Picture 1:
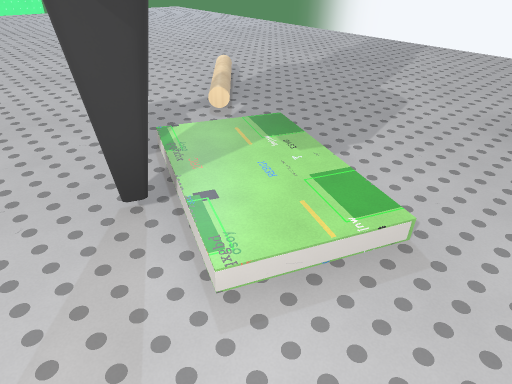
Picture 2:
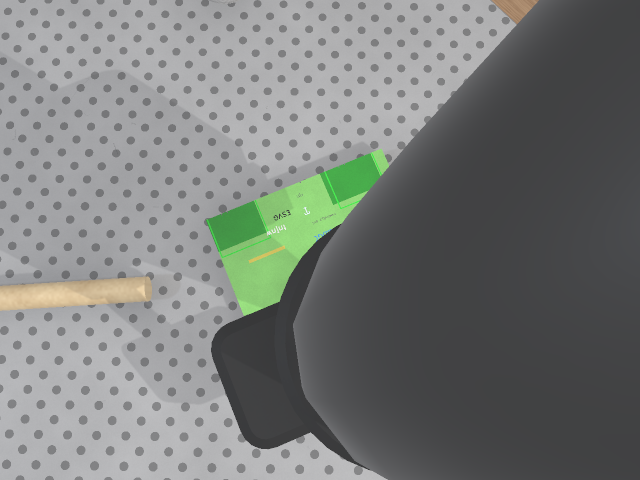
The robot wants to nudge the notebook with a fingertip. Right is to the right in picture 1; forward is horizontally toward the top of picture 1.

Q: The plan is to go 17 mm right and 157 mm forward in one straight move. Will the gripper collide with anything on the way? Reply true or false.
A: true
